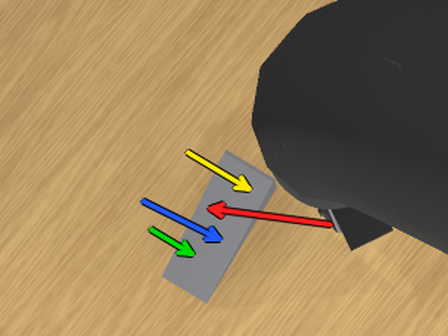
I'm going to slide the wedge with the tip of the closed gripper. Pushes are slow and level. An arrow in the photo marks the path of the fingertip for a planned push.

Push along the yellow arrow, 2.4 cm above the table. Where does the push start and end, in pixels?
From (188, 152) to (248, 188)

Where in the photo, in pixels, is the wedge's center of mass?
(227, 212)

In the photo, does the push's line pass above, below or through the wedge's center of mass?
Above it

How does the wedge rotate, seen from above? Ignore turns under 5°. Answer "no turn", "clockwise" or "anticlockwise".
clockwise
